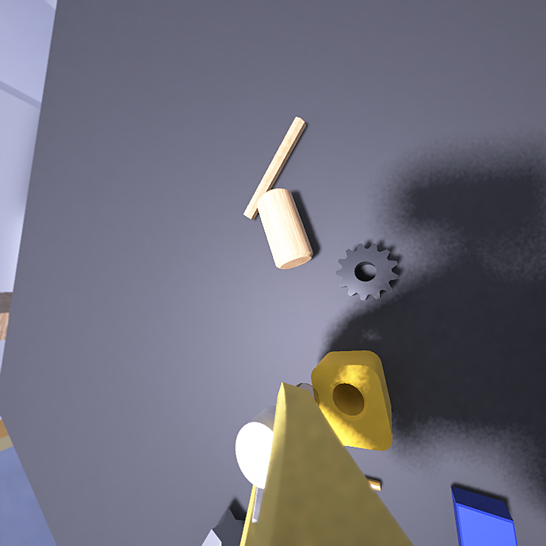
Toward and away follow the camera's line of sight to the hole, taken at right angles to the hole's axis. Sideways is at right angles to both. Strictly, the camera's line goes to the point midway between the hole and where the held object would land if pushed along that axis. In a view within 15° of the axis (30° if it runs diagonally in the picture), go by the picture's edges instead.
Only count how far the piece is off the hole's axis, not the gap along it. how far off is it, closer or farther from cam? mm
farther, 9.4 mm
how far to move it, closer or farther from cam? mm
closer, 9.4 mm
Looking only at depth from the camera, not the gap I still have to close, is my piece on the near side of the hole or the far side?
It's on the far side.
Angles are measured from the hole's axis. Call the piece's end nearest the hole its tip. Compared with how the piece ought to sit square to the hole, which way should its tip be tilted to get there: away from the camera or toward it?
Toward it
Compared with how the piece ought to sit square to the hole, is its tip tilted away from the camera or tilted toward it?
Away from the camera
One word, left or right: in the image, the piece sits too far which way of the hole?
left
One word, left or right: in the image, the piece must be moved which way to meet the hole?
right
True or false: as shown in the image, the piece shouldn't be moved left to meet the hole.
True
